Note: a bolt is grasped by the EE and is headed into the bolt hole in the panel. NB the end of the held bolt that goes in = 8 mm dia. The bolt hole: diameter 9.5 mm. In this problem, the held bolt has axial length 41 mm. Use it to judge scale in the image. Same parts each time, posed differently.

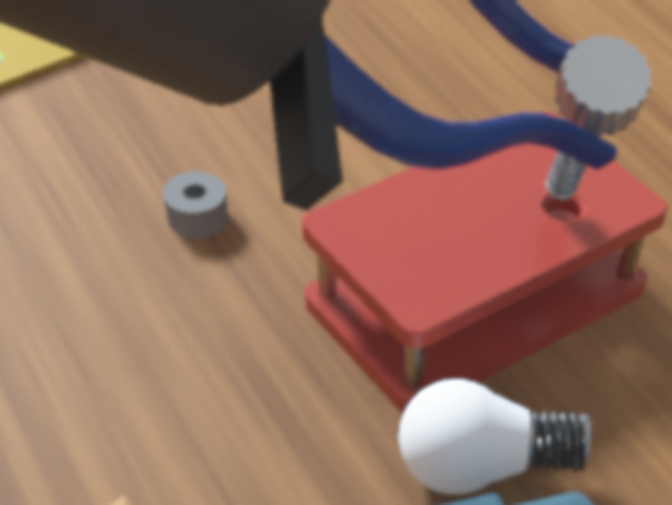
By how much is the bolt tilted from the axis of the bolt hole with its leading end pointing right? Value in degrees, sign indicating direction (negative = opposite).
-7
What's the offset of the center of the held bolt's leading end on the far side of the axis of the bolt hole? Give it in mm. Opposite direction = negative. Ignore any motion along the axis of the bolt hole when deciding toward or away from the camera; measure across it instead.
-0.6
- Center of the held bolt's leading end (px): (561, 185)
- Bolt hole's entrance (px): (564, 205)
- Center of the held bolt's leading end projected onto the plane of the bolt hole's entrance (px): (557, 206)

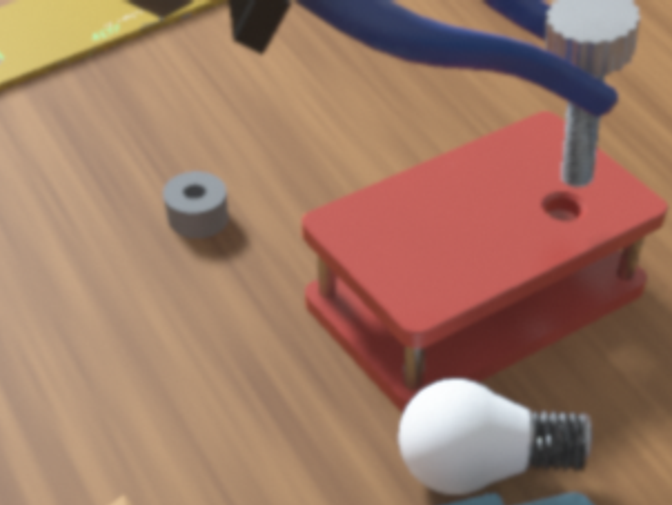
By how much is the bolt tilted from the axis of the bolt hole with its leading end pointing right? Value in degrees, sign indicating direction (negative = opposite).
5
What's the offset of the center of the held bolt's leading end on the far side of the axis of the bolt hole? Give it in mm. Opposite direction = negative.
-3.6
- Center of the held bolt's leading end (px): (577, 177)
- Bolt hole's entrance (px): (564, 205)
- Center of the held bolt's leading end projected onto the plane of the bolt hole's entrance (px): (569, 216)
